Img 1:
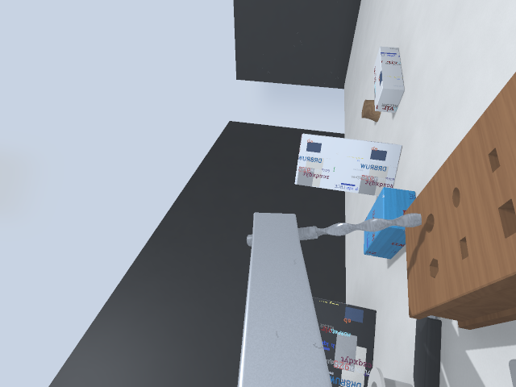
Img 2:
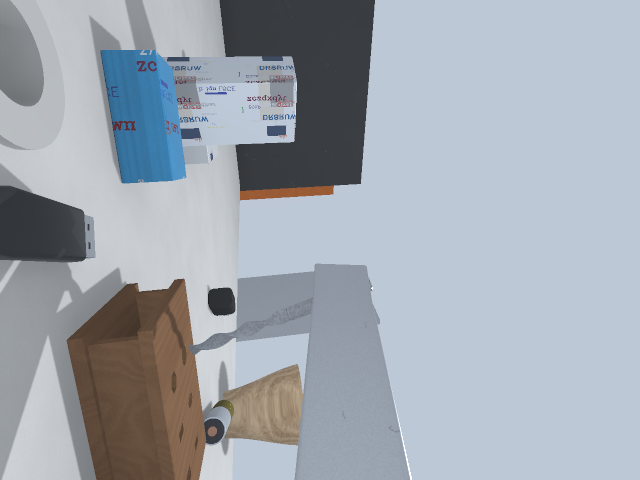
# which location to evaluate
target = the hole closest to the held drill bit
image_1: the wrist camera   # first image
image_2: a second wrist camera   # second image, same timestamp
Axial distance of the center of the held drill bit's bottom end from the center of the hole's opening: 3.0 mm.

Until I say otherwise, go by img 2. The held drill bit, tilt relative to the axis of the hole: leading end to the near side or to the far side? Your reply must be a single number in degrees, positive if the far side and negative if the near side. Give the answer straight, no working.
18

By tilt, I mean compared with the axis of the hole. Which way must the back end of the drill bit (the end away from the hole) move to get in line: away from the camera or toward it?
Away from the camera

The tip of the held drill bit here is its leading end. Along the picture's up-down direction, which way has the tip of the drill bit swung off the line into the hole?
Downward

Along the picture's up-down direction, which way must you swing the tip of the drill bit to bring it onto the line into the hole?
Upward

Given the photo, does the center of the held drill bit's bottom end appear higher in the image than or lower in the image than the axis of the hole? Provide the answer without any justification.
Higher

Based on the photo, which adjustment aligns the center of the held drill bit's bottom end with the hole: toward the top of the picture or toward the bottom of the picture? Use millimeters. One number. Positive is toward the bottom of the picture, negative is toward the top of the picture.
1.8

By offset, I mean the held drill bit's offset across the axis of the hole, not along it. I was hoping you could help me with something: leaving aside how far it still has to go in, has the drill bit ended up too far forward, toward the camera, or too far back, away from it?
back
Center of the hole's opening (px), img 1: (429, 223)
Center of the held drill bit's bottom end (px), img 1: (420, 219)
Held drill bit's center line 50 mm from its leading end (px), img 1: (308, 233)
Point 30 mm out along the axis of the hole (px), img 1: (357, 212)
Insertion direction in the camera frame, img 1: [0.98, 0.15, -0.16]
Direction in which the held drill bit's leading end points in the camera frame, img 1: [0.92, -0.17, -0.35]
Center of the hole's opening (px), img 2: (184, 355)
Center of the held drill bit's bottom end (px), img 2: (192, 350)
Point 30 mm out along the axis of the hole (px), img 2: (254, 346)
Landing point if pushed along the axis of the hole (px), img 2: (184, 350)
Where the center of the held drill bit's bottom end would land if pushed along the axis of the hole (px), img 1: (428, 220)
